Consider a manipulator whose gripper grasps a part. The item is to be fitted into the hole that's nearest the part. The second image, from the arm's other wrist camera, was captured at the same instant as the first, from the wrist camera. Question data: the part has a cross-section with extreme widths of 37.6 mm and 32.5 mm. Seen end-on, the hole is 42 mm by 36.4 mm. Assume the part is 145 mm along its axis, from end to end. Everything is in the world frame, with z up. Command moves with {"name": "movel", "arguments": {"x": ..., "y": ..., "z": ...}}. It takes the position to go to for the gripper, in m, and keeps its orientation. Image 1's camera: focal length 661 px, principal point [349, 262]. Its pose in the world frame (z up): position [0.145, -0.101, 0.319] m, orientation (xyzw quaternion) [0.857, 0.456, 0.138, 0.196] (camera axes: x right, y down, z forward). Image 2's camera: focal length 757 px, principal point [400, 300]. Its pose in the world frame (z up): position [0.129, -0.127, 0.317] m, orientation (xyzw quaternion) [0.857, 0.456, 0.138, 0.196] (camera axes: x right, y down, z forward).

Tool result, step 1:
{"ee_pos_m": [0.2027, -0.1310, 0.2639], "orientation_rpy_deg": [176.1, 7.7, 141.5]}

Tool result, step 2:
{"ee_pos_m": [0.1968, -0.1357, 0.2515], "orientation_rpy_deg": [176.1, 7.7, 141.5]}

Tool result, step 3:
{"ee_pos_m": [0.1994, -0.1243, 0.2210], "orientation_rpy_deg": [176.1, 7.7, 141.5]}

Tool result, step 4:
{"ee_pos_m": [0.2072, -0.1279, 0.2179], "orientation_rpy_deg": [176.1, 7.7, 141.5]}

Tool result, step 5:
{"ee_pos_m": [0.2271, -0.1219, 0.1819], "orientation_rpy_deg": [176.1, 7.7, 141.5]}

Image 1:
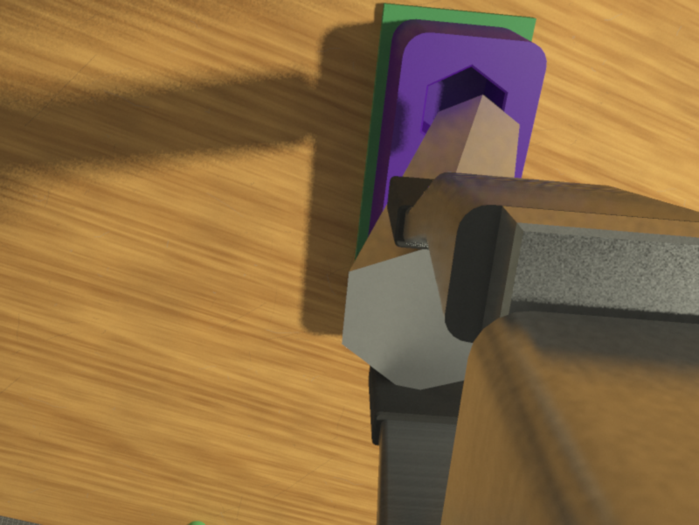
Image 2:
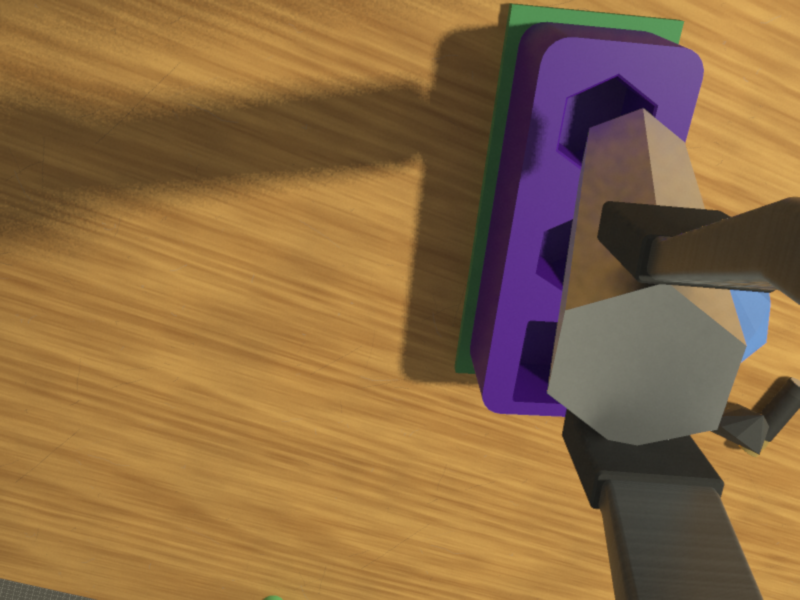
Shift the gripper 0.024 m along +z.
{"name": "movel", "arguments": {"x": 0.2271, "y": -0.1219, "z": 0.2059}}
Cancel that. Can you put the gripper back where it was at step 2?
{"name": "movel", "arguments": {"x": 0.1968, "y": -0.1357, "z": 0.2515}}
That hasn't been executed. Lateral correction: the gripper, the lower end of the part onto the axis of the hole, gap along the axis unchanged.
{"name": "movel", "arguments": {"x": 0.2305, "y": -0.1177, "z": 0.1819}}
